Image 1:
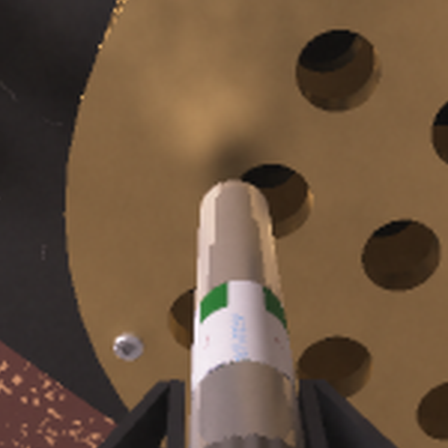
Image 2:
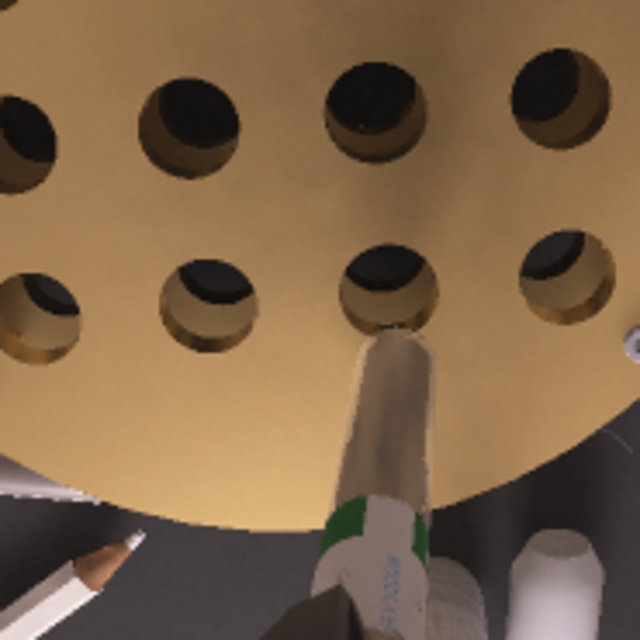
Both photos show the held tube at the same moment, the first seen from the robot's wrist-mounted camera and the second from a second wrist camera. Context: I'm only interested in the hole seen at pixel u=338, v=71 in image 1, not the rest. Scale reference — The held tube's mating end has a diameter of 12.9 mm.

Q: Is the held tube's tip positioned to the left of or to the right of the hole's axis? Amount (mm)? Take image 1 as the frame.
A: 24.6 mm left
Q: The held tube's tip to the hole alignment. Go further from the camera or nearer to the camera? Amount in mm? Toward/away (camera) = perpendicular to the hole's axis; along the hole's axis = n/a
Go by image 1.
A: 19.8 mm nearer
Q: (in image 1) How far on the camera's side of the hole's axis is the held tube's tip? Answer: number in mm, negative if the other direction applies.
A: -19.8
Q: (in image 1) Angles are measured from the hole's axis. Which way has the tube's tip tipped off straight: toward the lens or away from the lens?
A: Away from the lens, by 7°.
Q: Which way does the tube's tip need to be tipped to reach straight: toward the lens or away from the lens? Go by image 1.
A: Toward the lens, by 7°.
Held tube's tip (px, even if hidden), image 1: (234, 211)
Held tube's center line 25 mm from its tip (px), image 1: (236, 256)
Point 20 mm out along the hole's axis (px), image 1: (351, 104)
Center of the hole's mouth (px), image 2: (208, 306)
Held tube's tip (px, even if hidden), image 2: (397, 362)
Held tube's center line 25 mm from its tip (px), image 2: (388, 435)
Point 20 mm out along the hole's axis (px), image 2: (196, 347)
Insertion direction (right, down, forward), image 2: [0.00, -0.26, 0.97]
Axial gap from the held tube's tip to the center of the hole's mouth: 11.4 mm
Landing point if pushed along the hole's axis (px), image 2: (393, 338)
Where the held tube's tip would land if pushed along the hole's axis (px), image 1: (233, 188)
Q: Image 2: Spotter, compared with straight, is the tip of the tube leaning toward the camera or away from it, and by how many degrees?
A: Toward the camera, 4°
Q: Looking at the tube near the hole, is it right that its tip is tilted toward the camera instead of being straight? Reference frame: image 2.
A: Yes
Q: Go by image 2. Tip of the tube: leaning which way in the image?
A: Right
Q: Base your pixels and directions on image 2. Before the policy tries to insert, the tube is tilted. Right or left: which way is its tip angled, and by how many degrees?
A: Right, 6 degrees
